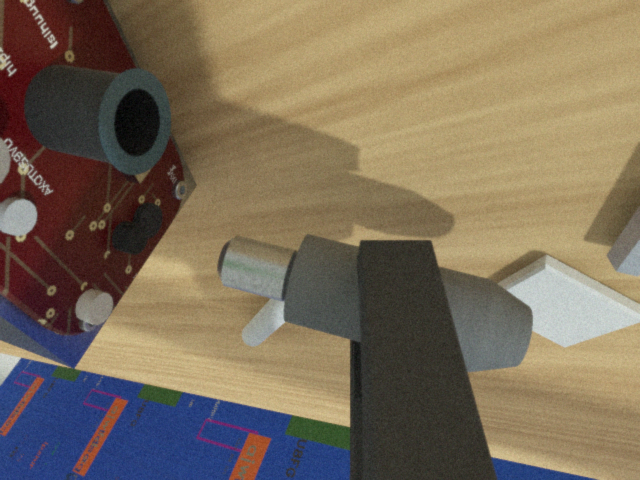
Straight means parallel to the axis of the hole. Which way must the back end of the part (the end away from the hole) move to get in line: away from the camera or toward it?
Toward it

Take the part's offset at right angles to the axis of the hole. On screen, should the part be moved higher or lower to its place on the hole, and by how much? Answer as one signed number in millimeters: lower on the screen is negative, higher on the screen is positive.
+18.7 mm

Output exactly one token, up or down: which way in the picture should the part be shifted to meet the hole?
up

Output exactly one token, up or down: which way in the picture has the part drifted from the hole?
down

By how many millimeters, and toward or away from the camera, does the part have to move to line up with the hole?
19.2 mm toward the camera.

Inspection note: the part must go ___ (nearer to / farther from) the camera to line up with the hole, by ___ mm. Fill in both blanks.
Nearer to, 19.2 mm

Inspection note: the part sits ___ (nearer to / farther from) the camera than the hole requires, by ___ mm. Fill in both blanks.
Farther from, 19.2 mm
